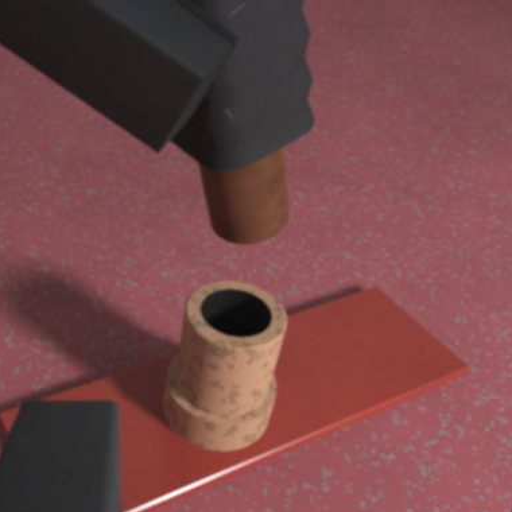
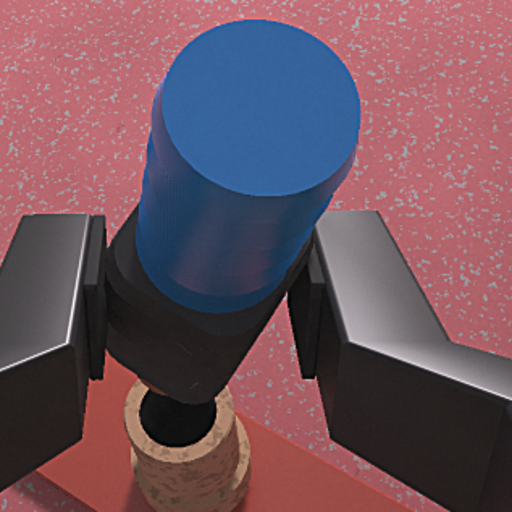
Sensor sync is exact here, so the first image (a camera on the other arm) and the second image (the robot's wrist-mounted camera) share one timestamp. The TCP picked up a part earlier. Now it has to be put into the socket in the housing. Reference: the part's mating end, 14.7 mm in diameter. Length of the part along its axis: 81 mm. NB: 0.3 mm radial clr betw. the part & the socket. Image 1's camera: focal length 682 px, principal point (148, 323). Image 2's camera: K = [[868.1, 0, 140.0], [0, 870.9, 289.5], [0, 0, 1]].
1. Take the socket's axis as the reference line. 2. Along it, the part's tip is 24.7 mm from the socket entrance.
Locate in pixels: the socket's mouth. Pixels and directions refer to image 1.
(236, 312)
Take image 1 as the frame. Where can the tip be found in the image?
(249, 219)
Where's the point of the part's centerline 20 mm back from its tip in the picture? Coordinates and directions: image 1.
(236, 126)
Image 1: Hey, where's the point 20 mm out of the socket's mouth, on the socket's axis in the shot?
(252, 235)
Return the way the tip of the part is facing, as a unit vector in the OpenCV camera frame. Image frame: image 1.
[0.22, 0.66, 0.72]
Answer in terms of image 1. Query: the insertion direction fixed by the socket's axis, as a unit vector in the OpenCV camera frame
[-0.07, 0.73, 0.68]
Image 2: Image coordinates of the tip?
(173, 355)
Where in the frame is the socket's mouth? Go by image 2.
(177, 410)
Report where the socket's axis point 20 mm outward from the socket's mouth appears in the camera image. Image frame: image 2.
(164, 364)
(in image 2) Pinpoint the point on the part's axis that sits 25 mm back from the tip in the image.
(188, 310)
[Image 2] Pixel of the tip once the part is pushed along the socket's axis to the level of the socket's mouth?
(188, 413)
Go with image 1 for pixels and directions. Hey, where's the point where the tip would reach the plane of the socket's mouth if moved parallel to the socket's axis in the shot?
(229, 316)
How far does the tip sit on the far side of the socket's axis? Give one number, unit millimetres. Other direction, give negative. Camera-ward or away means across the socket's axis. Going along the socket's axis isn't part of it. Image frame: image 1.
-1.9
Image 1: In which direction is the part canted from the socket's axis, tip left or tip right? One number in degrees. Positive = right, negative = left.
15
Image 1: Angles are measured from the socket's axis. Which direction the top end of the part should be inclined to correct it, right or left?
It should be inclined to the right.
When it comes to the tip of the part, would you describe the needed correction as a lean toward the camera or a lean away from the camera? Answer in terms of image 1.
Toward
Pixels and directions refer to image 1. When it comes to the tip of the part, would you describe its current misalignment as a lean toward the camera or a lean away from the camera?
Away
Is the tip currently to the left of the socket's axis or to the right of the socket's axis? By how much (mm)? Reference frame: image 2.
right, 1.9 mm
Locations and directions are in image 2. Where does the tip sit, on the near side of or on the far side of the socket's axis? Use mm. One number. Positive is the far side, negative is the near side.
-1.1
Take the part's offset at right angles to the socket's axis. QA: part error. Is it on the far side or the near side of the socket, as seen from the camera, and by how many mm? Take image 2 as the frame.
Near side, 1.1 mm
